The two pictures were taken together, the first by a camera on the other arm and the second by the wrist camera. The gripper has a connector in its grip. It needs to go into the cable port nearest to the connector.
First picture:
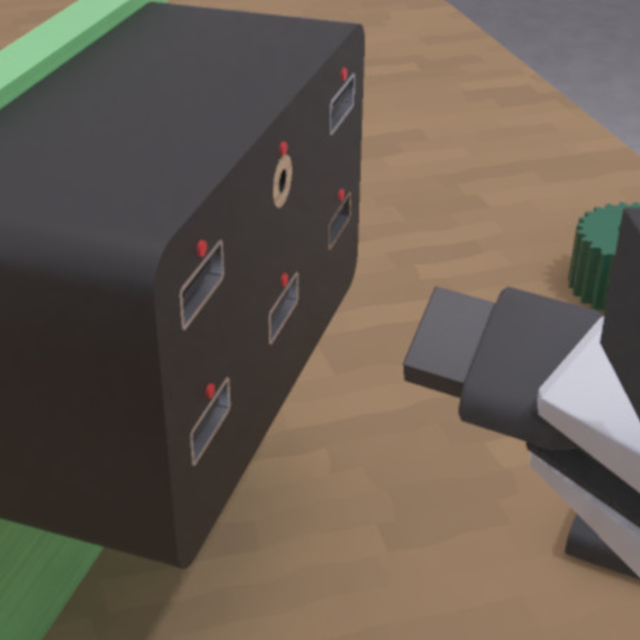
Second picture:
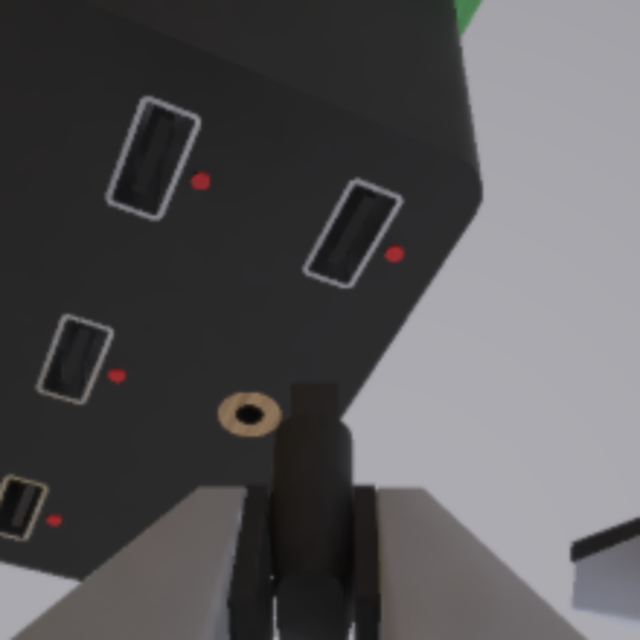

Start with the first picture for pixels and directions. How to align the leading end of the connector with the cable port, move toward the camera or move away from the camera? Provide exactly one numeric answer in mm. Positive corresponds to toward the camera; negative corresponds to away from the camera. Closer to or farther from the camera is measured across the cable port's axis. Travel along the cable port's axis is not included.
+4

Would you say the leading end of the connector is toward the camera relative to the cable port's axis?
no

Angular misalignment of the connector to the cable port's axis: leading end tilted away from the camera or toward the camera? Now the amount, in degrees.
1° away

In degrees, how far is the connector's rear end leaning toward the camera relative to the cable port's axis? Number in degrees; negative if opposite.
+1

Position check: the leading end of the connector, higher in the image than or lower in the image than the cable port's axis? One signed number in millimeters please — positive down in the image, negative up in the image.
+1

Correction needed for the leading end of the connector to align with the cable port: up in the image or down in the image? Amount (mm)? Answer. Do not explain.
1 mm up

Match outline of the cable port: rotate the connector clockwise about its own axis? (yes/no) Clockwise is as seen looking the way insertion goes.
yes
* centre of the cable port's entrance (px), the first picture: [202, 283]
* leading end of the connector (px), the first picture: [419, 332]
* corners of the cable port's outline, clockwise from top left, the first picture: [220, 242], [222, 276], [183, 326], [181, 292]
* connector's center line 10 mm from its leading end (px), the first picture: [494, 355]
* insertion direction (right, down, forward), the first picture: [-0.94, -0.18, 0.30]
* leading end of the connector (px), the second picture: [316, 429]
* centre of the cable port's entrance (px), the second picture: [351, 235]
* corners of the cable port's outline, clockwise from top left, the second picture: [355, 182], [398, 199], [348, 285], [306, 270]
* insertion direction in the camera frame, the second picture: [-0.03, -0.82, 0.58]
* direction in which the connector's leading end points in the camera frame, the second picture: [0.00, -0.76, 0.65]
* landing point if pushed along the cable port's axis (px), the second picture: [312, 246]
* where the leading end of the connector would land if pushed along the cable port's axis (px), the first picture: [212, 293]
